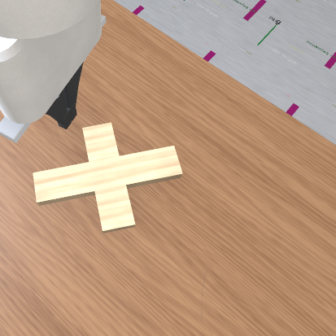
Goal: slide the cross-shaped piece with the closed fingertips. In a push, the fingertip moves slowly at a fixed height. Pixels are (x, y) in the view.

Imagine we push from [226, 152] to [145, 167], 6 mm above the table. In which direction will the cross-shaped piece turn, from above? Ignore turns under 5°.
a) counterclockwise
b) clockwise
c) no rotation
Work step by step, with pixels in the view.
In the view, it goes mostly left.
The center of mass is at [107, 175].
The push's line passes through the center of mass.
Pushing left, through the center of mass, slides it with almost no turn.
Answer: c
